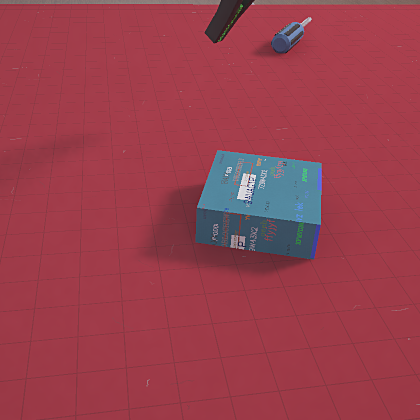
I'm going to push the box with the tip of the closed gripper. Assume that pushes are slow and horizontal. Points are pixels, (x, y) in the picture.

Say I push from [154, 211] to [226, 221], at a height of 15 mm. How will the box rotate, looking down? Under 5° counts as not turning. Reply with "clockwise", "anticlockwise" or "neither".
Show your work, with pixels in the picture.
In the picture, it goes mostly right.
The center of mass is at [261, 200]. Projected to the push's height, it's at [262, 195].
The push's line passes below the center of mass.
Pushing right, below the center of mass, turns it counterclockwise.
Answer: anticlockwise
